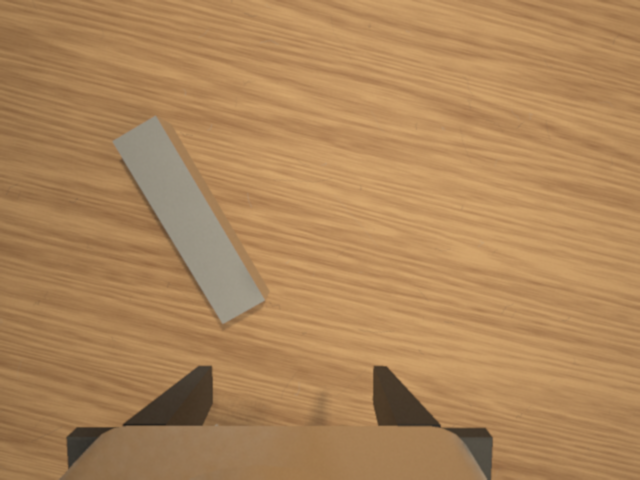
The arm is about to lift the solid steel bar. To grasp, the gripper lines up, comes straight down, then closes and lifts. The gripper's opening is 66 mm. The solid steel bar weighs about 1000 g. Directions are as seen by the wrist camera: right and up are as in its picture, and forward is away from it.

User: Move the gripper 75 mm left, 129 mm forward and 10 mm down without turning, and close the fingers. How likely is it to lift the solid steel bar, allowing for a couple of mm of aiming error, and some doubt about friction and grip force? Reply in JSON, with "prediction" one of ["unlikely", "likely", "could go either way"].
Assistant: {"prediction": "unlikely"}

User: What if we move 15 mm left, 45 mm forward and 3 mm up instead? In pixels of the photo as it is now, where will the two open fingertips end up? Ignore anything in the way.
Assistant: [206, 347] and [332, 347]

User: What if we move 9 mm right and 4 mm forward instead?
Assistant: [237, 380] and [393, 381]

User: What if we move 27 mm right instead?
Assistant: [277, 383] and [437, 384]

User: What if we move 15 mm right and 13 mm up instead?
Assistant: [249, 351] and [409, 351]

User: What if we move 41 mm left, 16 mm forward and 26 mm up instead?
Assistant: [131, 314] and [278, 314]

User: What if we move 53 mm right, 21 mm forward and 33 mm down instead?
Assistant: [338, 439] and [480, 439]

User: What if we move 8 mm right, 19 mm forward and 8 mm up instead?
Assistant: [240, 351] and [384, 352]
